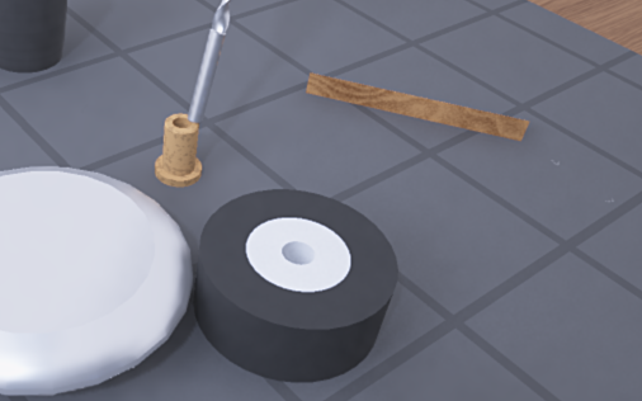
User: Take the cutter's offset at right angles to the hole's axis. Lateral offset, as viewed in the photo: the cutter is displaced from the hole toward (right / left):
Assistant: Right
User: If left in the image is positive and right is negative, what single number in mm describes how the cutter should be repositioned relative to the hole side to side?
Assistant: +3.3 mm
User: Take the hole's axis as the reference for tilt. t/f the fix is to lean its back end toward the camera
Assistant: true
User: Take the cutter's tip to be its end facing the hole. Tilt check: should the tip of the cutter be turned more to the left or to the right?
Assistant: right
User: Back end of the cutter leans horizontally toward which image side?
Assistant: Right
